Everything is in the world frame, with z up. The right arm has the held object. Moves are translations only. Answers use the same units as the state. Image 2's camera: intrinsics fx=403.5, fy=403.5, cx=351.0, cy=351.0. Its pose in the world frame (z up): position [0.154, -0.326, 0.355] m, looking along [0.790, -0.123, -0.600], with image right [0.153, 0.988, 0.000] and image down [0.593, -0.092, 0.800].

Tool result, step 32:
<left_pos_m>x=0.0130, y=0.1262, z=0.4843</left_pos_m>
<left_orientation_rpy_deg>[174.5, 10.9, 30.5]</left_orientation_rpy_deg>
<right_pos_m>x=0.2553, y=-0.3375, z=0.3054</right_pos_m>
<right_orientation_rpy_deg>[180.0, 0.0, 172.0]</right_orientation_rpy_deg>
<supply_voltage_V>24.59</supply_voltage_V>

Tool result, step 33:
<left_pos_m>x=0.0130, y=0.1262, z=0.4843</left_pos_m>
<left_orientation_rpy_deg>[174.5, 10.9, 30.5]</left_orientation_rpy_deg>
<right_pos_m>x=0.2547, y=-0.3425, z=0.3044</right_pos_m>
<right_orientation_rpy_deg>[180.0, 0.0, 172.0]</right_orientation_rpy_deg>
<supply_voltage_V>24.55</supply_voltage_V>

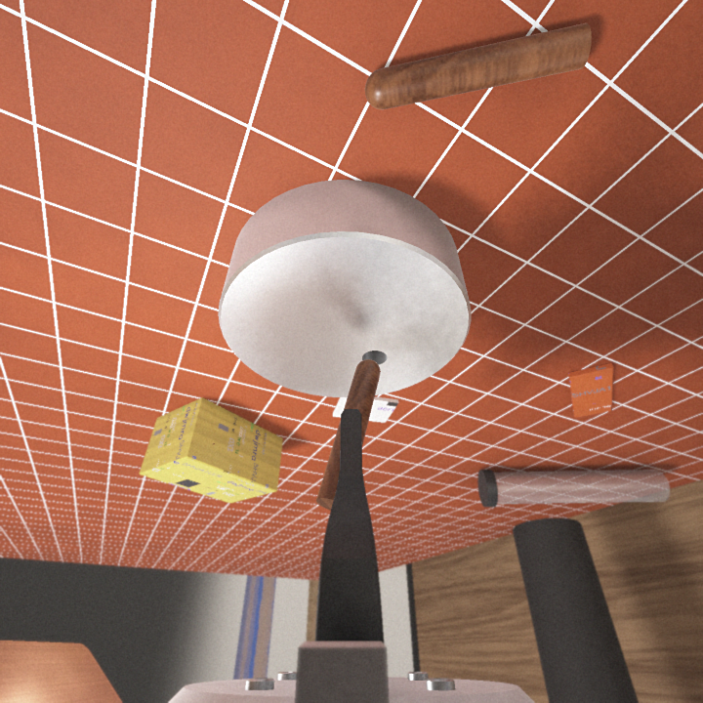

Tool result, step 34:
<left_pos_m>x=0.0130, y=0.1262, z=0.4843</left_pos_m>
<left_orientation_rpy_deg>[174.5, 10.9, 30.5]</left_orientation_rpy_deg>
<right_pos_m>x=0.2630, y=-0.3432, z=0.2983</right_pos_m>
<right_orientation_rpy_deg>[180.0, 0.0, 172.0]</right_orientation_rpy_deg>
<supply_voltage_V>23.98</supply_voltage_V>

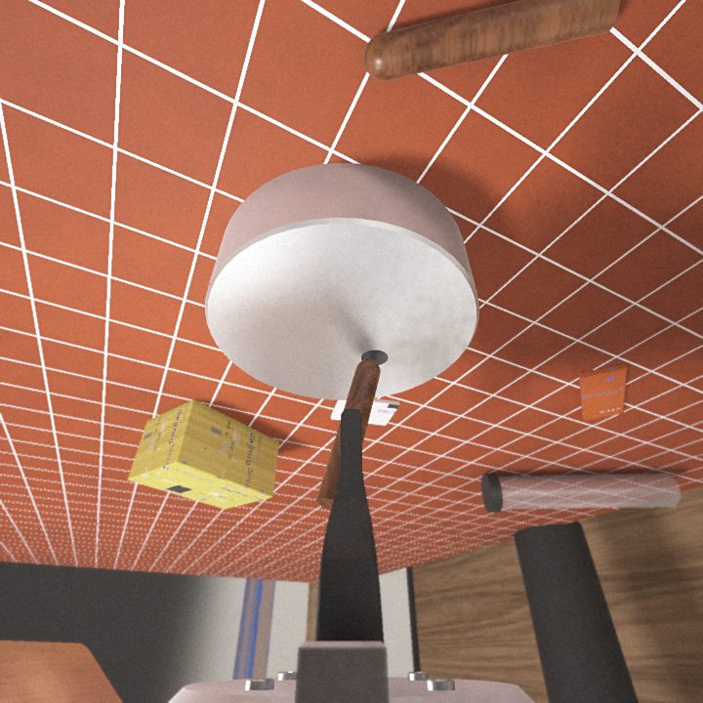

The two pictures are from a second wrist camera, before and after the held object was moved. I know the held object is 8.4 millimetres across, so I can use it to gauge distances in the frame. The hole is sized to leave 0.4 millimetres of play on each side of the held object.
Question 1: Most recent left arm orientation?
[174.5, 10.9, 30.5]

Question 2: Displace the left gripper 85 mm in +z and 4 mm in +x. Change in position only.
x=0.0040, y=0.0000, z=0.0850

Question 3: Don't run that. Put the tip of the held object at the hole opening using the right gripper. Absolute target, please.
x=0.2631, y=-0.3418, z=0.2965
